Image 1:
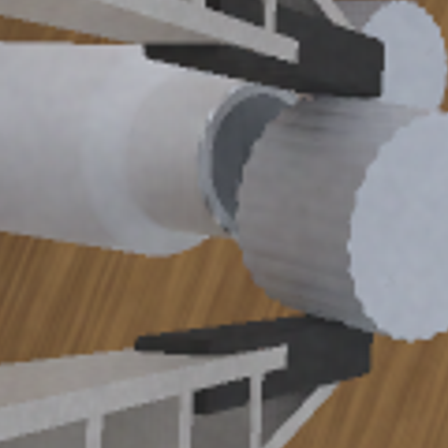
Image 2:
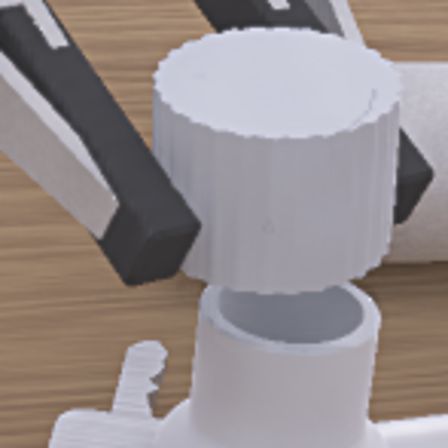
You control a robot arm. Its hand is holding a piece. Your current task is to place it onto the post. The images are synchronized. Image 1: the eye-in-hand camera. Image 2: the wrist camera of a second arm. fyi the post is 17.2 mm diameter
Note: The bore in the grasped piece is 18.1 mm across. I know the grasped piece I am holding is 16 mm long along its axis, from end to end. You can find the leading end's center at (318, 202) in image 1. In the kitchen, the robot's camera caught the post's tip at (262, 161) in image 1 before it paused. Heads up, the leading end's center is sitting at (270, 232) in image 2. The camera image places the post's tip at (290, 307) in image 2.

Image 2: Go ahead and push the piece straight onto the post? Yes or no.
No. Tilt the piece's back end 3° to the right and 3° further from the camera, pivoting on its leading end. Shift the piece 2.7 mm to the right and 2.5 mm further from the camera. Then guide it straight on.
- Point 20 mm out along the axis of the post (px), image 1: (401, 174)
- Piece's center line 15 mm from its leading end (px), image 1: (426, 227)
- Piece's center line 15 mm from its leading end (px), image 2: (277, 86)
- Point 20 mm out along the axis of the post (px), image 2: (313, 114)
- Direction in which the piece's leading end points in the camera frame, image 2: [0.01, 0.83, 0.55]
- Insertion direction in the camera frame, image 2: [-0.05, 0.86, 0.51]
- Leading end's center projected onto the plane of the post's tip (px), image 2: (260, 316)
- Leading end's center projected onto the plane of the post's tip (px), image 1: (260, 196)
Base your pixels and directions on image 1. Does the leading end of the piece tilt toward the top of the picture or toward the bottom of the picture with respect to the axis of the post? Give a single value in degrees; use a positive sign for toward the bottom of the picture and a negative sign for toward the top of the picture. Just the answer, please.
-4
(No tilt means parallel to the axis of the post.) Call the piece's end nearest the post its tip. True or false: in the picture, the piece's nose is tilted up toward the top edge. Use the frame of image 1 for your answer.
True
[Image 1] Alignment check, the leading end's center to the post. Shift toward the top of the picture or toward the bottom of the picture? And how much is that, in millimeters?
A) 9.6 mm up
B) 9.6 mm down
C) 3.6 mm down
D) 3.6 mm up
D
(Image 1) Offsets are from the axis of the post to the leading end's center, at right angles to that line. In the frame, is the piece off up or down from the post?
down
